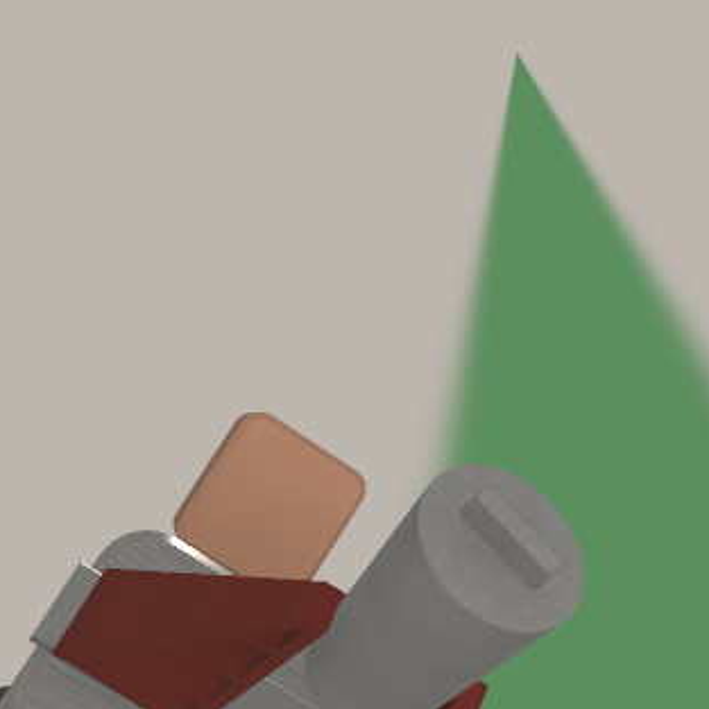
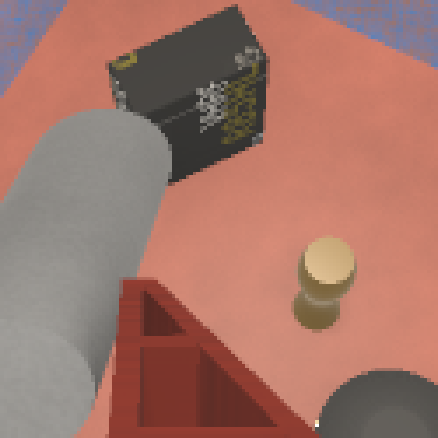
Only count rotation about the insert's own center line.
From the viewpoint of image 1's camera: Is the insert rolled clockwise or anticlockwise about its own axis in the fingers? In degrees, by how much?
Clockwise, 18°
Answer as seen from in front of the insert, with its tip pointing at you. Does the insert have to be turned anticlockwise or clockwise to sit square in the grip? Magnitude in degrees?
Anticlockwise, 18°
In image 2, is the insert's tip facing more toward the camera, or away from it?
Away
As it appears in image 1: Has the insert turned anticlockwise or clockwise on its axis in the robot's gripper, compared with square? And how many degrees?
Clockwise, 18°
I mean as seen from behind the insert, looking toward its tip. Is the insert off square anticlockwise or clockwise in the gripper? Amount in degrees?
Anticlockwise, 18°
